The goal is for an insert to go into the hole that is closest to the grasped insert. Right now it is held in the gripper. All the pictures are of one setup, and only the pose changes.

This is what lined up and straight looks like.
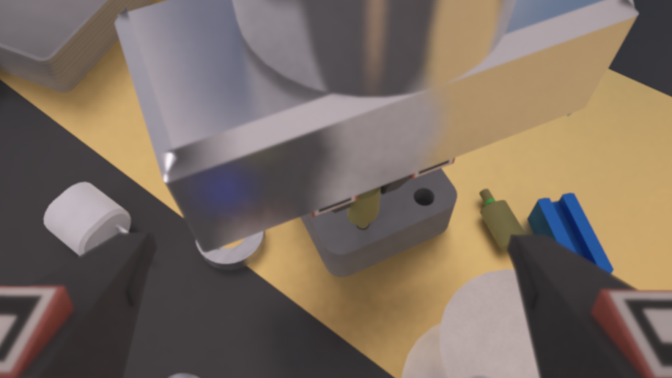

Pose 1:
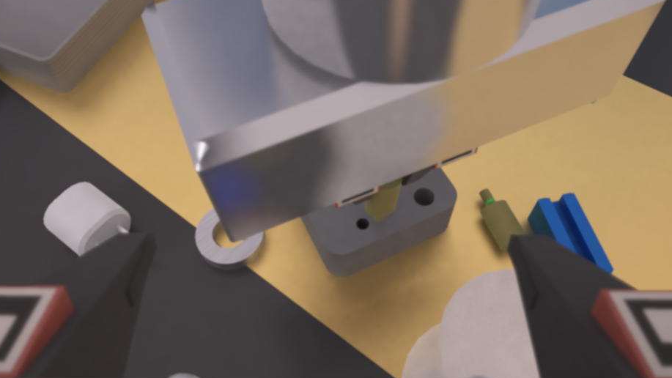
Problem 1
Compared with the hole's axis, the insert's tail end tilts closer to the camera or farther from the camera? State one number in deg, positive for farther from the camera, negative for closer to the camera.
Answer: 1
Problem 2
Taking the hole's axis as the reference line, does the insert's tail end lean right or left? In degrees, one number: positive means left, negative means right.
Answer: -3
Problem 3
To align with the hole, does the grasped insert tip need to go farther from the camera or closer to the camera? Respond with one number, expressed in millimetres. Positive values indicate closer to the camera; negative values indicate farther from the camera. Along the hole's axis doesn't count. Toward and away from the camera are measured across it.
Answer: 3
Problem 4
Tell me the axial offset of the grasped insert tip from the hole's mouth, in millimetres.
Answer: 1 mm

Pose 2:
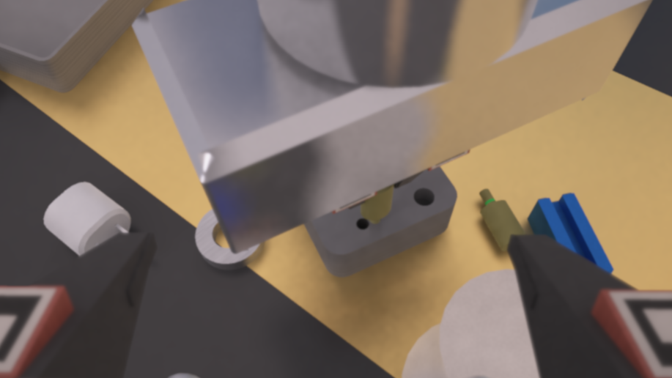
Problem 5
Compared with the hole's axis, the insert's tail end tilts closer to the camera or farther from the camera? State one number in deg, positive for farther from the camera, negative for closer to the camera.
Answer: 0
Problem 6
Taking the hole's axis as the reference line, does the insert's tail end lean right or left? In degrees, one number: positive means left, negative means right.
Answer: 0
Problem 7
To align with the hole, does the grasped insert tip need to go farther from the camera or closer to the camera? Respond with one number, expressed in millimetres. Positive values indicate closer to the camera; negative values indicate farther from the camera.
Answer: 2
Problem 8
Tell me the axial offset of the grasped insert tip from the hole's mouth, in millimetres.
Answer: 1 mm

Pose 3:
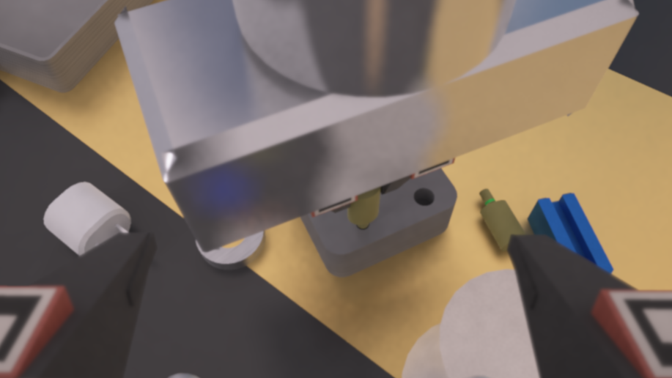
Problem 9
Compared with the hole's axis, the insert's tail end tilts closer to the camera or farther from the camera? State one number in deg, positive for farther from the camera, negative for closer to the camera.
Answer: 0
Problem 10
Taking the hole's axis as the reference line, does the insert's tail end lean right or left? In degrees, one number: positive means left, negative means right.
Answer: 0
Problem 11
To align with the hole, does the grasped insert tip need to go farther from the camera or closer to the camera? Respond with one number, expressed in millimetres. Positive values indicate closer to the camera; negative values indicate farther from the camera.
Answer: 0
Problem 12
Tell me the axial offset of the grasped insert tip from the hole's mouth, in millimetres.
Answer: 0 mm

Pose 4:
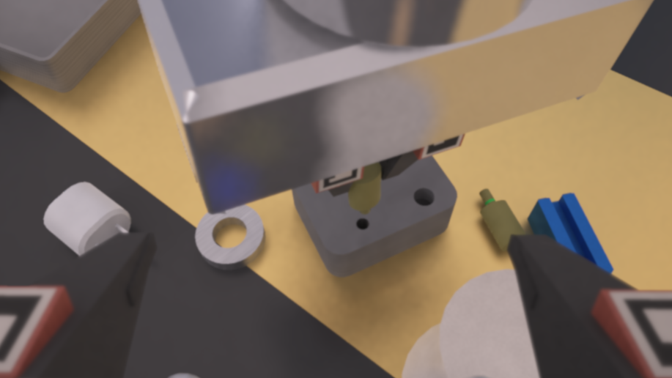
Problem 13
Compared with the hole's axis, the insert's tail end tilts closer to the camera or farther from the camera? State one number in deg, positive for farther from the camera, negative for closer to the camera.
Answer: -1
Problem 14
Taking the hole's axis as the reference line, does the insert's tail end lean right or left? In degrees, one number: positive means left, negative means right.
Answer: 2
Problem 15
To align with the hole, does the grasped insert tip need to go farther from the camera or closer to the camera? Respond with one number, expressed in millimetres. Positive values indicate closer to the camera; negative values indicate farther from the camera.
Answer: 3
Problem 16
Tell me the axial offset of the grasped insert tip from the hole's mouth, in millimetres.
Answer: 7 mm
